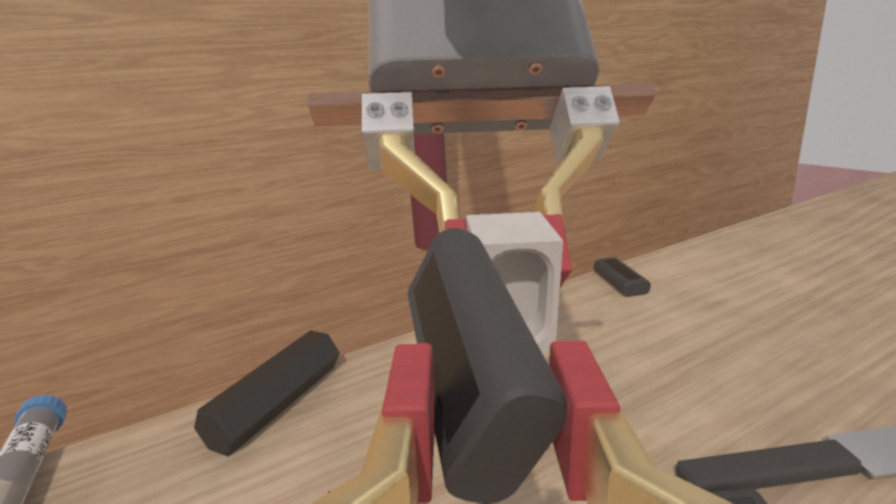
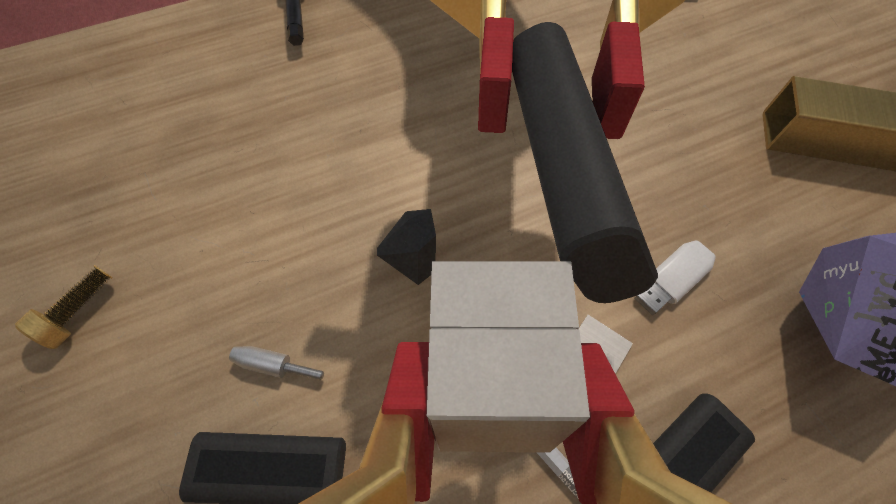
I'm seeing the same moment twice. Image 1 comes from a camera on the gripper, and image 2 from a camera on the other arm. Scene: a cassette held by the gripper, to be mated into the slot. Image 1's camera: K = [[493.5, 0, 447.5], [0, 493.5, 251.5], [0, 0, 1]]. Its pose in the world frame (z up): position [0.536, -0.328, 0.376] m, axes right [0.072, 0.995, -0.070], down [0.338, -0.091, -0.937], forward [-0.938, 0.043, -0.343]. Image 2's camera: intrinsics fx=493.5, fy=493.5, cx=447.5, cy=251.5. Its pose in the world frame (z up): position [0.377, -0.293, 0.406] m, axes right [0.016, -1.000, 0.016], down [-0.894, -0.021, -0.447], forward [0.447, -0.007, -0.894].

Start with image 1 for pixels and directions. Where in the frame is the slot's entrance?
(517, 301)

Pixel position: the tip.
(444, 270)

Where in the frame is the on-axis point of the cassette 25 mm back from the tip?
(463, 325)

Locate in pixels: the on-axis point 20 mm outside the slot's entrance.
(534, 340)

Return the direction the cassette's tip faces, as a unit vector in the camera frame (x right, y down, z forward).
[-0.18, -0.45, 0.87]

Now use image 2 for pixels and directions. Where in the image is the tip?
(612, 272)

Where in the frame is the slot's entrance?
(495, 303)

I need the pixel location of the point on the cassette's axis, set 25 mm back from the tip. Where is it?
(579, 171)

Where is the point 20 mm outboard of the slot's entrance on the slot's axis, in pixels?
(492, 218)

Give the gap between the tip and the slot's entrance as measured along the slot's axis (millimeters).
1.2

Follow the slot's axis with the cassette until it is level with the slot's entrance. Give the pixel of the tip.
(613, 278)

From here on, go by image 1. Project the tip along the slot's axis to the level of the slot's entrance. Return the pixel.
(444, 268)

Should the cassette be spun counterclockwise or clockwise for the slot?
Counterclockwise

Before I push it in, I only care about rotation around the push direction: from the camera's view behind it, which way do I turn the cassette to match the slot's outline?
Counterclockwise

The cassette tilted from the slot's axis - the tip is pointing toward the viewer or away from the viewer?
toward

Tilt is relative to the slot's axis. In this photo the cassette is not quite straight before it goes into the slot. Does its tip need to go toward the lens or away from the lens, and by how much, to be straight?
Away from the lens, 6°

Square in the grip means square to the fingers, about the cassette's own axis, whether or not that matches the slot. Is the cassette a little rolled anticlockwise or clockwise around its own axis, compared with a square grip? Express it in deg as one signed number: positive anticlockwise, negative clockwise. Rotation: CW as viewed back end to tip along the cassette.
-28

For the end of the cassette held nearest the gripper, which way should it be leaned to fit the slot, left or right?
left

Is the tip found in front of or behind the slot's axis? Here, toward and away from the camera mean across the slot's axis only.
in front

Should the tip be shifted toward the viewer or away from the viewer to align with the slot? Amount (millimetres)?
16.2 mm away

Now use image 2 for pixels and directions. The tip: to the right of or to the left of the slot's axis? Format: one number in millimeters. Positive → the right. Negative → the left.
+22.2

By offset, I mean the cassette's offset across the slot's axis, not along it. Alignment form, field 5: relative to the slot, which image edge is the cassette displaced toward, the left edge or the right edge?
Right edge
